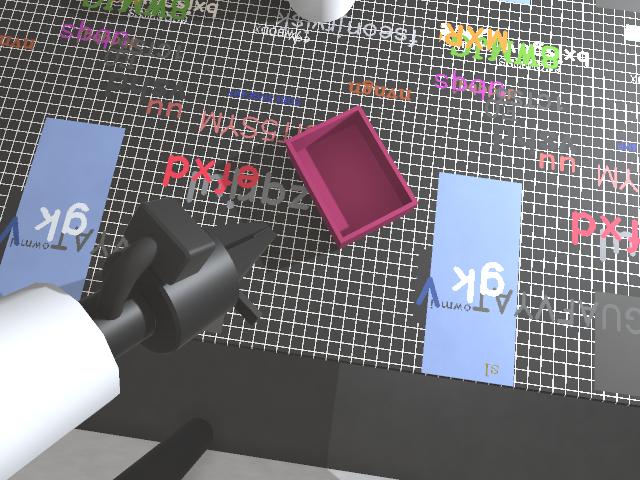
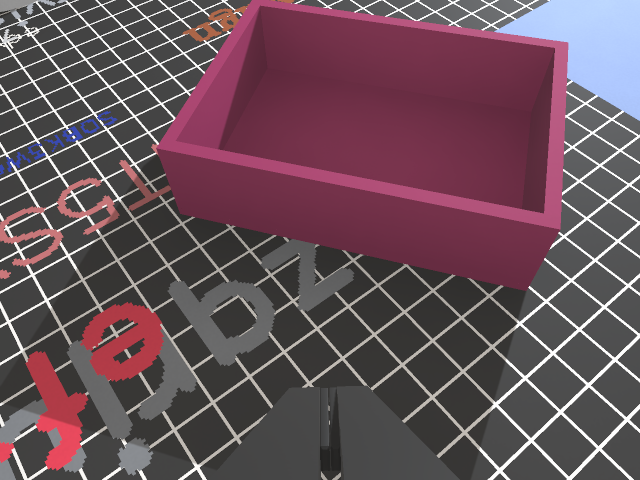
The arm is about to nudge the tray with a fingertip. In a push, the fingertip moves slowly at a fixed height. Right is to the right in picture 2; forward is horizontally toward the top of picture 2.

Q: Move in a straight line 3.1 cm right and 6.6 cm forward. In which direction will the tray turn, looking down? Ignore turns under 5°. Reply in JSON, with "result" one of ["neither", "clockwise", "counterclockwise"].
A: {"result": "counterclockwise"}

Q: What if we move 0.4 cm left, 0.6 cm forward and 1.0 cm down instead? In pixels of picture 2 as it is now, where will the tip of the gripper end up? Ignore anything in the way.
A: (312, 390)

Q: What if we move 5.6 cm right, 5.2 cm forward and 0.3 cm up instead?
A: (524, 211)

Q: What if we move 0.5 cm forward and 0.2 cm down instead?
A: (328, 379)
